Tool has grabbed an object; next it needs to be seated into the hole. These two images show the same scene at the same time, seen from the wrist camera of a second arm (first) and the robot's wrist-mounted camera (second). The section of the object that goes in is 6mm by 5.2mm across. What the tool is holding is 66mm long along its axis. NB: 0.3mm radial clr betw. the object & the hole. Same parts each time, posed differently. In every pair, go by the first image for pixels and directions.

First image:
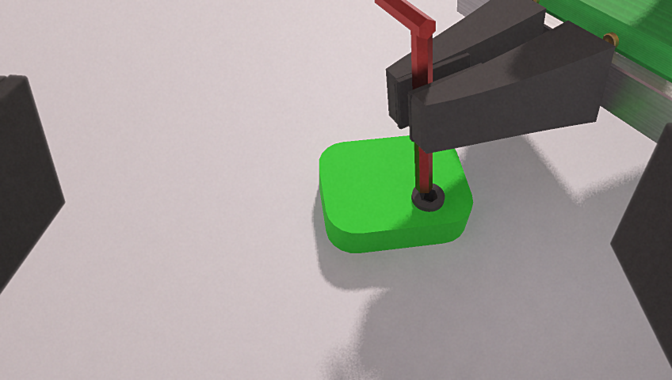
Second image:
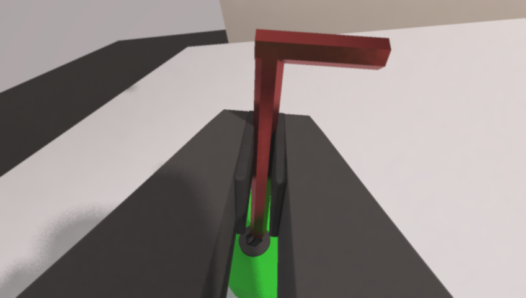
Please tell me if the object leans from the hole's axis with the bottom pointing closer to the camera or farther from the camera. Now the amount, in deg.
closer, 6°

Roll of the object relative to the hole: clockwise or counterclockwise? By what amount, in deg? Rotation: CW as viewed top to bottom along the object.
counterclockwise, 18°

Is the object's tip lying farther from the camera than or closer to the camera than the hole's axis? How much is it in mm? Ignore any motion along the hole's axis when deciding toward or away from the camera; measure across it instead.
farther, 0.6 mm
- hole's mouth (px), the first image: (428, 195)

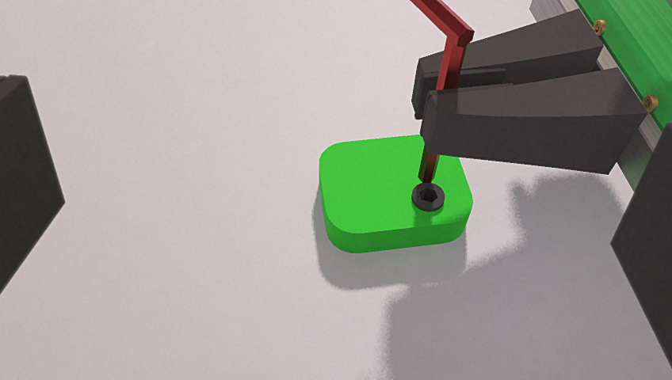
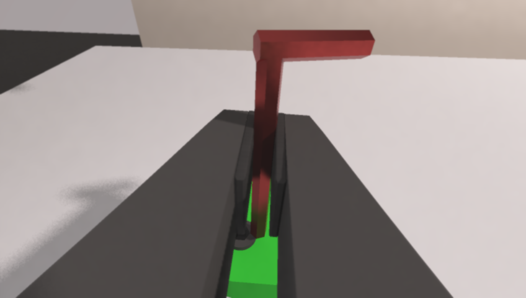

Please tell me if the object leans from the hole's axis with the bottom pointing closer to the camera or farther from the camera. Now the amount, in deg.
0°

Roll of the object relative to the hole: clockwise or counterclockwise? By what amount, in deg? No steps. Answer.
counterclockwise, 20°

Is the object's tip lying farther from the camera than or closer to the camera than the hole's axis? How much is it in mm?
farther, 6.0 mm
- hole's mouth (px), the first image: (428, 195)

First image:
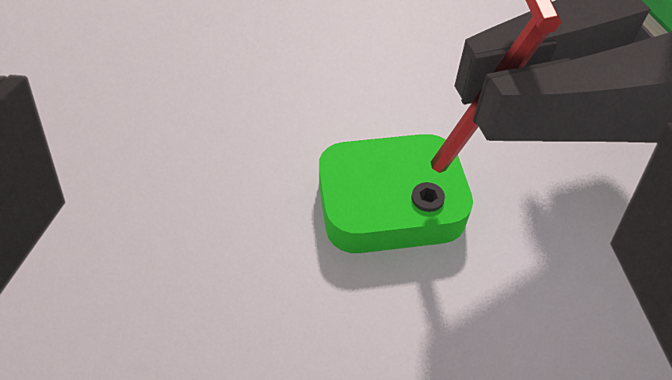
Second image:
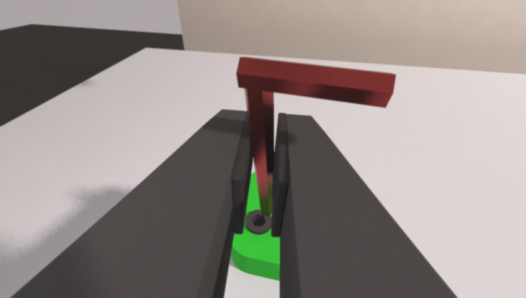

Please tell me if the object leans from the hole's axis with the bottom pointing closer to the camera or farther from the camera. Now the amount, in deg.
closer, 5°

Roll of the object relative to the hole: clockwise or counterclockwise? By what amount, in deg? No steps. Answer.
clockwise, 4°

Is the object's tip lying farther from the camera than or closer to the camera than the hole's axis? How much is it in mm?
farther, 4.1 mm
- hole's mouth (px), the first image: (428, 195)

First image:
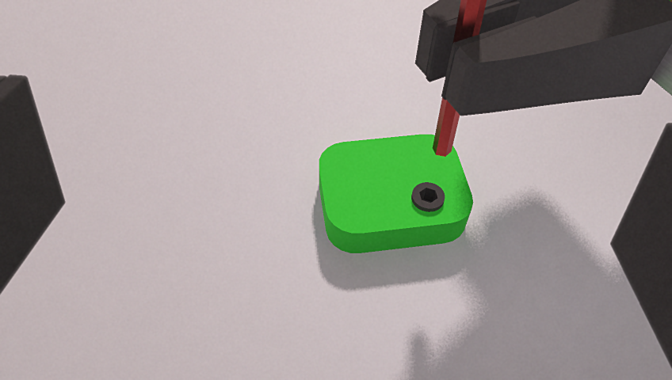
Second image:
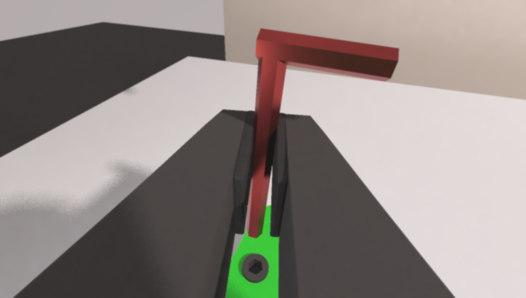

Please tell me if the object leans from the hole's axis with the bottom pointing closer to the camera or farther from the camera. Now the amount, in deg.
closer, 1°

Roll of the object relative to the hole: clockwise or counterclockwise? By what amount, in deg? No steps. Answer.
counterclockwise, 7°

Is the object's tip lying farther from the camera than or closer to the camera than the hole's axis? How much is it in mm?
closer, 1.0 mm
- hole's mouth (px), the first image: (428, 195)
